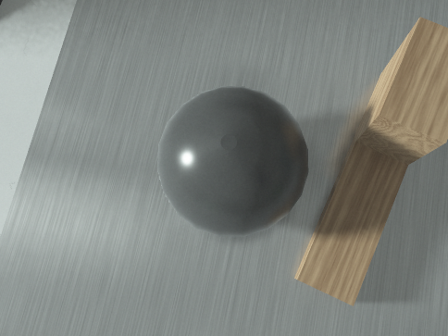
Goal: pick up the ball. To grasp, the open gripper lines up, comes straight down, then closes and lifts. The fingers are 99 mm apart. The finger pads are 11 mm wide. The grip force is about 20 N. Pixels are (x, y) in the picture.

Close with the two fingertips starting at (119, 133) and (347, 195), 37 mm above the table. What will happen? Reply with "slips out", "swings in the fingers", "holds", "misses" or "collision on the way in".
holds
